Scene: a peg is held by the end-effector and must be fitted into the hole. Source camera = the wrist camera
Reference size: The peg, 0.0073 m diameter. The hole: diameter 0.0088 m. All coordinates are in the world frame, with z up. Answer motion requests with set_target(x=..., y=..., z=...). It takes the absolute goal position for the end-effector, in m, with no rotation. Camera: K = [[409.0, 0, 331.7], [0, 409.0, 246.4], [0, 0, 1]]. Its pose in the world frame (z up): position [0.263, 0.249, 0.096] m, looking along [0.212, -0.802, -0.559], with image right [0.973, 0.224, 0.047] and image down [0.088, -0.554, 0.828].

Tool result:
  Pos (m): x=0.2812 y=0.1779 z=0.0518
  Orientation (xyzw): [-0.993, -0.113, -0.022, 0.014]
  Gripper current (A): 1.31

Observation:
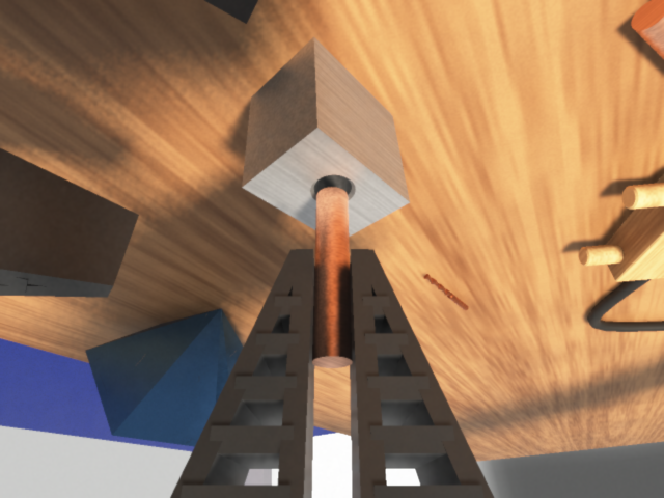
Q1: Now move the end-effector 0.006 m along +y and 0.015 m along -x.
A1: set_target(x=0.2662, y=0.1839, z=0.0518)
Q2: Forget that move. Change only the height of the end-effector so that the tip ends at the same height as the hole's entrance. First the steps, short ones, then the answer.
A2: Now at x=0.2812 y=0.1779 z=0.0518
Move by x=0.0000 y=0.0000 z=-0.0008
x: 0.2812 + 0.0000 = 0.2812
y: 0.1779 + 0.0000 = 0.1779
z: 0.0518 - 0.0008 = 0.0510
Answer: set_target(x=0.2812, y=0.1779, z=0.0510)
